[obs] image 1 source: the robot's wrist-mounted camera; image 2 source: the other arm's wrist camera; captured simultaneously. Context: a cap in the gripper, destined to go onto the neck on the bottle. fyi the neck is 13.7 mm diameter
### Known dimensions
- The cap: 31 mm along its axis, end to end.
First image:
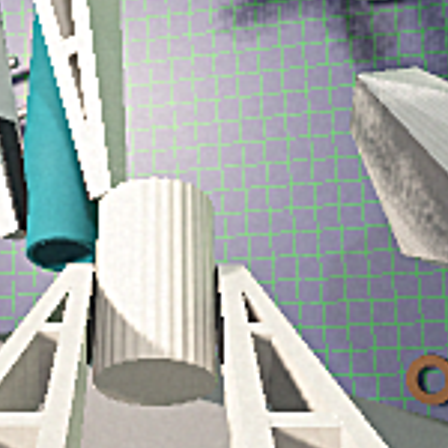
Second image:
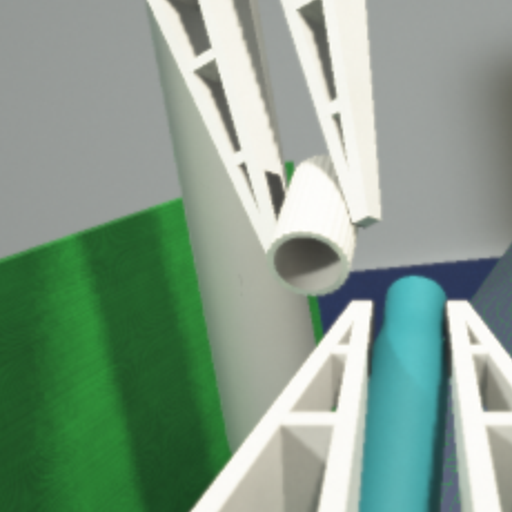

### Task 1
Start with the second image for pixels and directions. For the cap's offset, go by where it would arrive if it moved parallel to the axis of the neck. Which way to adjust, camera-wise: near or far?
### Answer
Far.

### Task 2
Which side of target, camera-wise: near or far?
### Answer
Near.

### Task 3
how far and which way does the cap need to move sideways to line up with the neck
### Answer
26 mm right

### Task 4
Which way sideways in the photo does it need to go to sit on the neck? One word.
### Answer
right

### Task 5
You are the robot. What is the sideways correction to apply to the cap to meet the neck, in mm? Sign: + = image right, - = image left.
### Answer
+26 mm
